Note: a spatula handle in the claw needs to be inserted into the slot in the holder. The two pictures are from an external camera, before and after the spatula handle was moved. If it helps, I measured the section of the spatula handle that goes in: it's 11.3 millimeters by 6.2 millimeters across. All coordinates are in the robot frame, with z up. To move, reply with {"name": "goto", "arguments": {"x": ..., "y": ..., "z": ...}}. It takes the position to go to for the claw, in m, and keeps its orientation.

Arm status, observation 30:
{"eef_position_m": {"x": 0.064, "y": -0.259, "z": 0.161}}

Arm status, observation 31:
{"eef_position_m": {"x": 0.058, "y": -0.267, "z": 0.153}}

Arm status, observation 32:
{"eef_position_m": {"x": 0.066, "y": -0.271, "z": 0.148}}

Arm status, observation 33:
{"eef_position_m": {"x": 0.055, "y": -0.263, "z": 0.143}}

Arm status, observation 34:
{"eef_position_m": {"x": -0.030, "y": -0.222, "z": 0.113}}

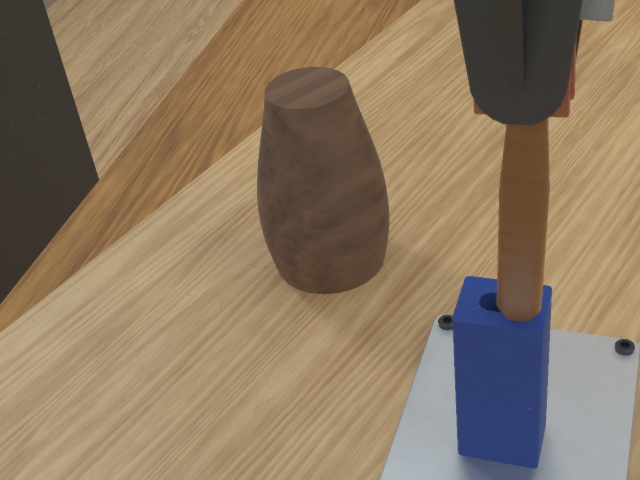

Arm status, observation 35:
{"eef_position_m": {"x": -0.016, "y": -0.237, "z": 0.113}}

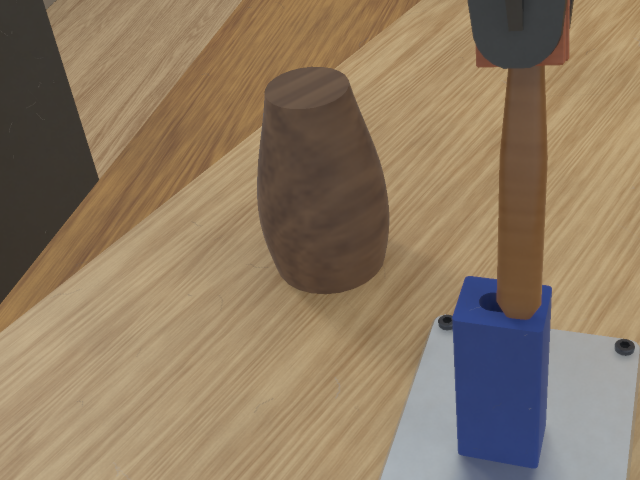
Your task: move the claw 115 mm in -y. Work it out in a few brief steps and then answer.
Now at {"x": -0.016, "y": -0.237, "z": 0.113}
Move by {"x": 0.000, "y": -0.115, "z": 0.000}
x: -0.016 + 0.000 = -0.016
y: -0.237 - 0.115 = -0.352
z: 0.113 + 0.000 = 0.113
So: {"name": "goto", "arguments": {"x": -0.016, "y": -0.352, "z": 0.113}}
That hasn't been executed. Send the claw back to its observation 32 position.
{"name": "goto", "arguments": {"x": 0.066, "y": -0.271, "z": 0.148}}
